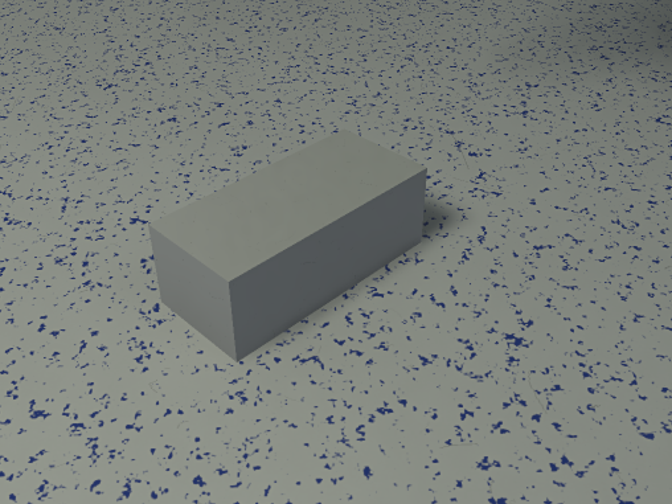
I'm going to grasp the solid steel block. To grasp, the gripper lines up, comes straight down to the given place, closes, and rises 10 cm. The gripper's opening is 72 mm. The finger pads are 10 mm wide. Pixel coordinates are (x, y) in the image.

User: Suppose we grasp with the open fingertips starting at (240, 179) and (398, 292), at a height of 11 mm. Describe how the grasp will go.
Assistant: It's held firmly, and lifts cleanly.
